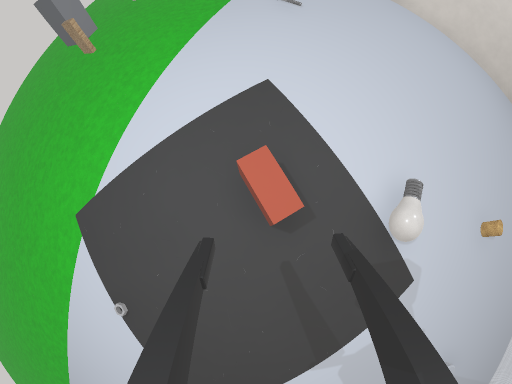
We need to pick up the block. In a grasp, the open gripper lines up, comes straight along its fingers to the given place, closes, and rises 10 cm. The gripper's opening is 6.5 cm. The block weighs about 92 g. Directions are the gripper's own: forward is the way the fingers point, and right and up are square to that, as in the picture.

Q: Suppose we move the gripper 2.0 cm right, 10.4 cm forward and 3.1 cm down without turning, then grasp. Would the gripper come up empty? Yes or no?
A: No
